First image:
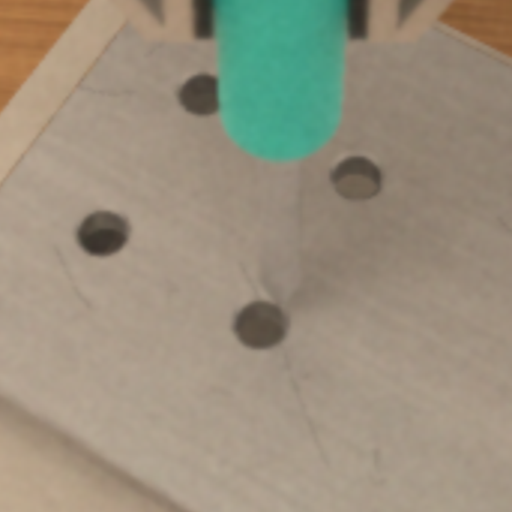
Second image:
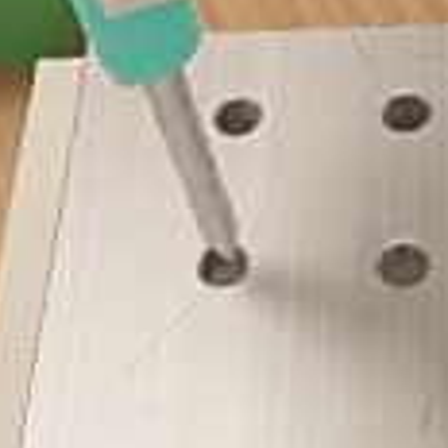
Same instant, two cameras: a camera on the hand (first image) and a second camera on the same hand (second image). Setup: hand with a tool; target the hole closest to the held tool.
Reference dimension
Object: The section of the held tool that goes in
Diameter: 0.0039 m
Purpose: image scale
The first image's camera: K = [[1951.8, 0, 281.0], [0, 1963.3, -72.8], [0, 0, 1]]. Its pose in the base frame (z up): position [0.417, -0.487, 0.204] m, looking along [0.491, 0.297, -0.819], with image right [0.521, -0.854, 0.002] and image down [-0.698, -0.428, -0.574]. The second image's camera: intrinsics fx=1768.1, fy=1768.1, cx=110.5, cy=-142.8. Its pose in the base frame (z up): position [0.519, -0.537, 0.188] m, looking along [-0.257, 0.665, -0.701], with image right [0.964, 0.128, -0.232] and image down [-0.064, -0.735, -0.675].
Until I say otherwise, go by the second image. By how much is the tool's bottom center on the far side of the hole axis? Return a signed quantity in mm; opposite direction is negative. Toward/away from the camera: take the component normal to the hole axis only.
-2
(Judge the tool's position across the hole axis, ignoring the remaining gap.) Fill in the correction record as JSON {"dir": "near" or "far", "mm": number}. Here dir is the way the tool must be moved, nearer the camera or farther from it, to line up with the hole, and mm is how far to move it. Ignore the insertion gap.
{"dir": "far", "mm": 2}
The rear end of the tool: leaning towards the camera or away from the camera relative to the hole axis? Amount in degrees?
0 degrees
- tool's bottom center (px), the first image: x=280, y=302
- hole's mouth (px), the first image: x=261, y=322
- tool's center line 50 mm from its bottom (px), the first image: x=280, y=19
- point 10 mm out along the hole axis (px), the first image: x=260, y=276
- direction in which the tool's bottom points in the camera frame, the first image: [0.00, 0.57, 0.82]
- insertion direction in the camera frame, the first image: [0.00, 0.57, 0.82]
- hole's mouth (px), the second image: x=222, y=263
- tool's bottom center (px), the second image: x=231, y=259
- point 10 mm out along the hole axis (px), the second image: x=203, y=211
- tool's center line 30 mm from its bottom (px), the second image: x=165, y=85
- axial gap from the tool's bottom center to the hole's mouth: 3 mm
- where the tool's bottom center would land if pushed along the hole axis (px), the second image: x=236, y=274
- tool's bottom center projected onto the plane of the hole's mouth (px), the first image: x=280, y=315
